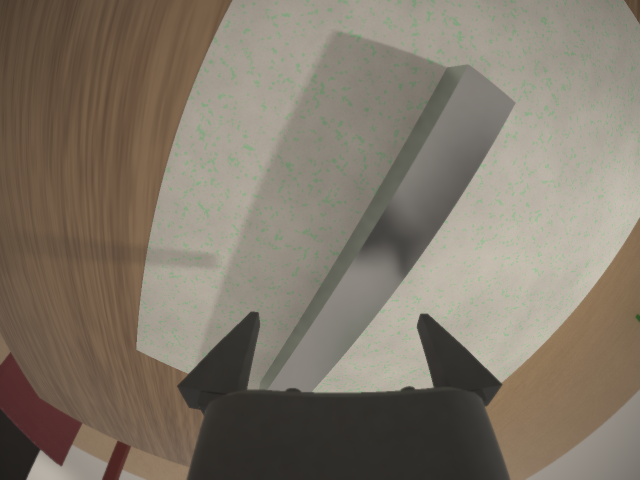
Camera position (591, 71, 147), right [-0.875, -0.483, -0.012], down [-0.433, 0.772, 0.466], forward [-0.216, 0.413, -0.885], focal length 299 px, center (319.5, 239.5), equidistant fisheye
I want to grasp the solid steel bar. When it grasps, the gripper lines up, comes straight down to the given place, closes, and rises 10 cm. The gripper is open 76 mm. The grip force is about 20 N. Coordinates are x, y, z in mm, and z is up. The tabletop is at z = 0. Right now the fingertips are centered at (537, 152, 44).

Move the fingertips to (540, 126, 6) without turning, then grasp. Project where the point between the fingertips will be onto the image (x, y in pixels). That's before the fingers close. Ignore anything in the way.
(357, 237)

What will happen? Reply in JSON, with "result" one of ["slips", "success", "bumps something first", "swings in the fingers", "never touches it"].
{"result": "swings in the fingers"}

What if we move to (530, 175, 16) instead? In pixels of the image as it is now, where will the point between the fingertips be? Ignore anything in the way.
(327, 318)

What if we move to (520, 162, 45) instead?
(360, 346)
